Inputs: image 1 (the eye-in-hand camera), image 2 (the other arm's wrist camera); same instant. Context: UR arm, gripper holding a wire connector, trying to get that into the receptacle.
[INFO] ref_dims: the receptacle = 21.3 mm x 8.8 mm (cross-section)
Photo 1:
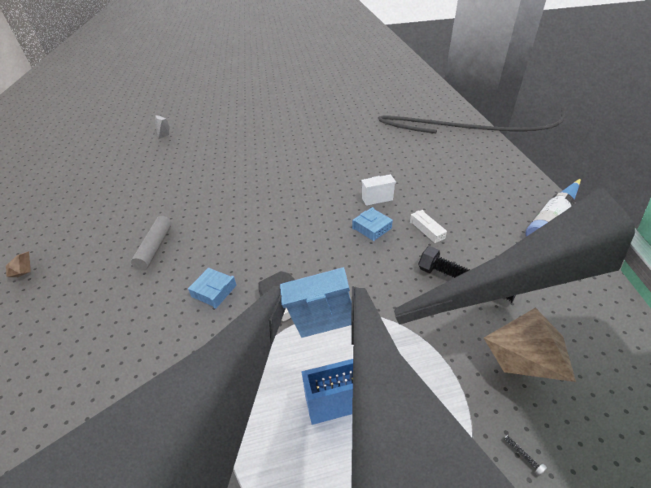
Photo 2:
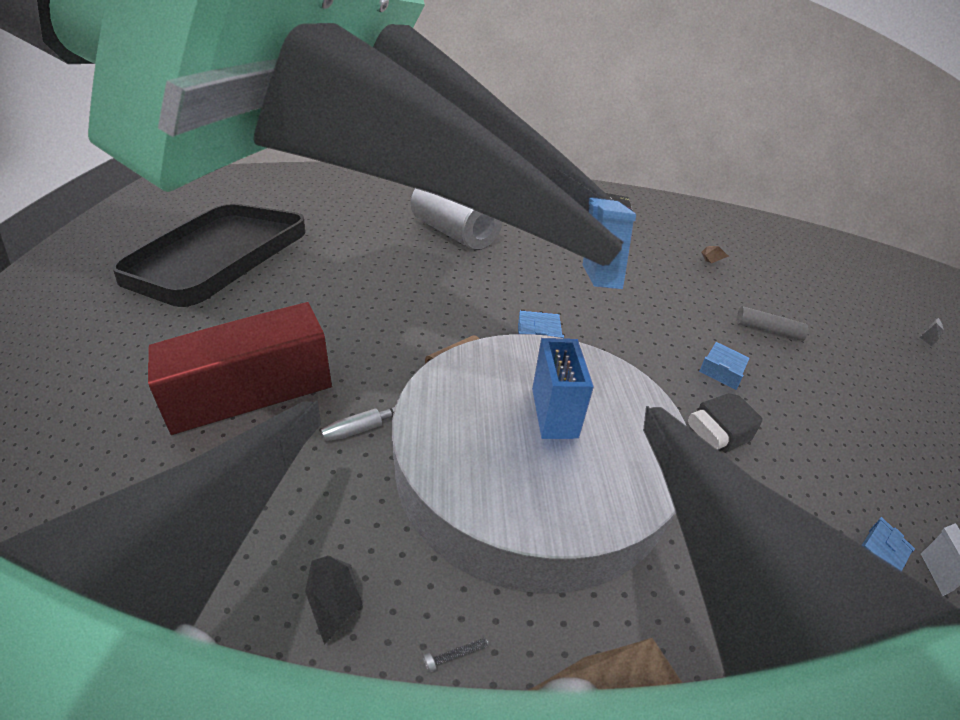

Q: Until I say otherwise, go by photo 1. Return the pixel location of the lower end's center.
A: x=327, y=321

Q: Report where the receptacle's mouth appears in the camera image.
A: x=334, y=377

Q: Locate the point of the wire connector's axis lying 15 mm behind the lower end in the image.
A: x=318, y=297

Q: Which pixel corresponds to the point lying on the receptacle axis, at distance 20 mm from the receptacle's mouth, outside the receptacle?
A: x=333, y=351

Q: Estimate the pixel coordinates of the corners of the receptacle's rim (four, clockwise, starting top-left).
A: x=307, y=374, x=355, y=362, x=362, y=381, x=311, y=393

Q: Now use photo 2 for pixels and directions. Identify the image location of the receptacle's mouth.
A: x=566, y=360

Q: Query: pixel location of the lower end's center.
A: x=601, y=276

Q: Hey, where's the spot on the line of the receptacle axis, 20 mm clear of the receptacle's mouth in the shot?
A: x=577, y=309

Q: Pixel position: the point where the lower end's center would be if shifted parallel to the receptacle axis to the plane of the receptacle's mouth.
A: x=582, y=360

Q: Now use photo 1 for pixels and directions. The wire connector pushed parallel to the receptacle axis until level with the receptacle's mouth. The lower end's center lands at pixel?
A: x=330, y=366

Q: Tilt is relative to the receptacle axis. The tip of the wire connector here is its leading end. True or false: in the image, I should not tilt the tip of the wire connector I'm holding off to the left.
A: False

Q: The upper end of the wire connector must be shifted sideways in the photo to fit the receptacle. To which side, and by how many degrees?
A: Right, 10°

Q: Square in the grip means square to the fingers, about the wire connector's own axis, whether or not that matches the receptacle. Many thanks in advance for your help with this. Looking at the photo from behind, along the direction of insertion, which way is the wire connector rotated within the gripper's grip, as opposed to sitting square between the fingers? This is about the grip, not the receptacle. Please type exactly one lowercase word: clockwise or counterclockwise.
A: counterclockwise

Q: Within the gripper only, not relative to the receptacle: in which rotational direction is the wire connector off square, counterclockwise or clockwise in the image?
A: Counterclockwise

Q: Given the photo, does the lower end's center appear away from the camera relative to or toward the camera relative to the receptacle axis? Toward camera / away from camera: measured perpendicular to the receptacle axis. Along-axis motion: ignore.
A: away

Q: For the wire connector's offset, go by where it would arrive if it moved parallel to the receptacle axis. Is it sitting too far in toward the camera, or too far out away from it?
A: Too far out away from it

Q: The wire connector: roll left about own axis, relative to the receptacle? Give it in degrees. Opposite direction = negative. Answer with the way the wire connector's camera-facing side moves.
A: 6
